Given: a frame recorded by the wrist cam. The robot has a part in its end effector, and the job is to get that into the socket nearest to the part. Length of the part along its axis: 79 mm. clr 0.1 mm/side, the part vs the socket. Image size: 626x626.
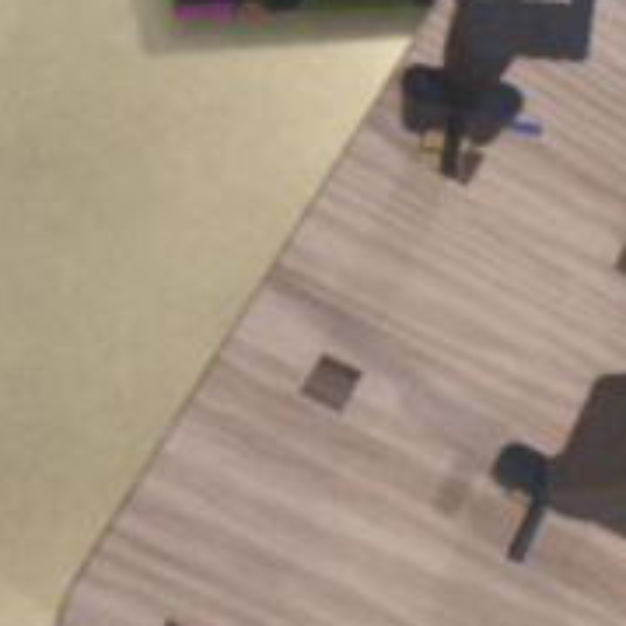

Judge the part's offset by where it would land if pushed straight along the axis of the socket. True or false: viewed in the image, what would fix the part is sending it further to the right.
True
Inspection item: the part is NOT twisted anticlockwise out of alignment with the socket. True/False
False
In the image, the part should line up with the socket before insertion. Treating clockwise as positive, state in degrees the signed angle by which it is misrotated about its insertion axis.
-19°
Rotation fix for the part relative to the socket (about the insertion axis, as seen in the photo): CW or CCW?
CW
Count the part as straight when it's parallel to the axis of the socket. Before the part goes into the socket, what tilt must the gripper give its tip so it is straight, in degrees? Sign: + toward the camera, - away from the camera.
-3°
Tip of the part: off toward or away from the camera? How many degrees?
Toward, 3°
